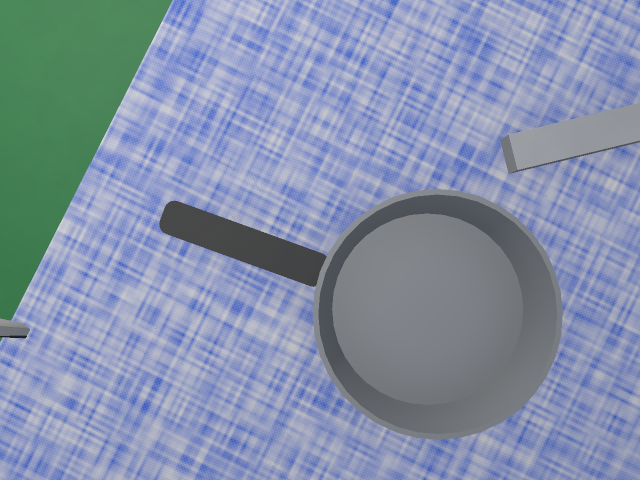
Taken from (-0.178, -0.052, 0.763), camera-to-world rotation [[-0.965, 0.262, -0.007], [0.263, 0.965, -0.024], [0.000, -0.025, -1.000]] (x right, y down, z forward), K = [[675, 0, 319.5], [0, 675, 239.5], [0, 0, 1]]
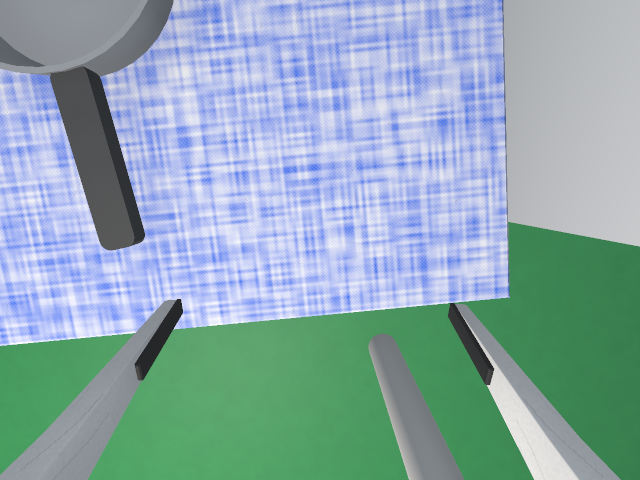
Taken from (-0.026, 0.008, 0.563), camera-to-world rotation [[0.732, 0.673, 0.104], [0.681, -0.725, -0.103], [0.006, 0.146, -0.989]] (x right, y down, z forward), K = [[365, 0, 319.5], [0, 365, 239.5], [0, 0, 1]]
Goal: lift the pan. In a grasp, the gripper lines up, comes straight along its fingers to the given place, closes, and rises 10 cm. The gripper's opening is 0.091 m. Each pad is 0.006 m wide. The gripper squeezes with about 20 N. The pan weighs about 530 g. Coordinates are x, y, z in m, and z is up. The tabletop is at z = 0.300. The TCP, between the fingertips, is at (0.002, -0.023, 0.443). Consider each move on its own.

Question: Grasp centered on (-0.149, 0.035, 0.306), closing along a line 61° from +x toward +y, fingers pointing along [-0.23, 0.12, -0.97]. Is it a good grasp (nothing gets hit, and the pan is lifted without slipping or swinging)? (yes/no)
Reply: no

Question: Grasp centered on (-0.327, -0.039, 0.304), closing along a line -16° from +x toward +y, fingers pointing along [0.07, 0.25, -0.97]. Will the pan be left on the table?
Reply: Yes
